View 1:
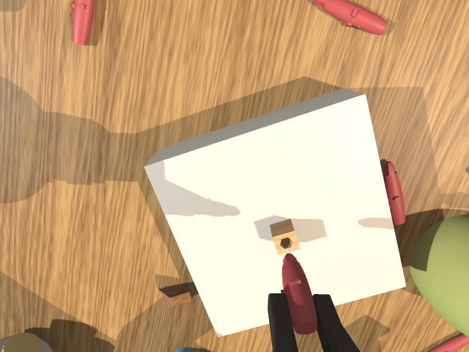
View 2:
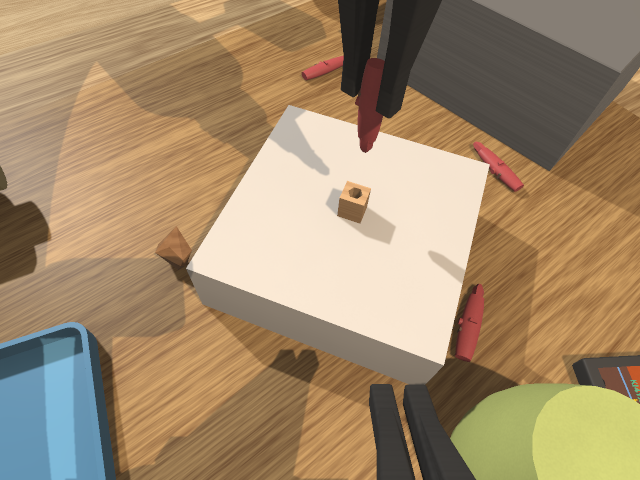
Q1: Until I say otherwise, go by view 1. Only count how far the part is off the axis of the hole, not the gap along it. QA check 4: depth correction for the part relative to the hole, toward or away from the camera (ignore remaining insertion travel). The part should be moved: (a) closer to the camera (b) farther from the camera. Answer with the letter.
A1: b

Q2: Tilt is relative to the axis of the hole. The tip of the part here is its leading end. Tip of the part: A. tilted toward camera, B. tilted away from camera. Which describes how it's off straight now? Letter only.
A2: A

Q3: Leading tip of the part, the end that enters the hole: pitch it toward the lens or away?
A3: Away

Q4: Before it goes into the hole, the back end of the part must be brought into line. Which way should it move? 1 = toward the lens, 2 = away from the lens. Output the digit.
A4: 1
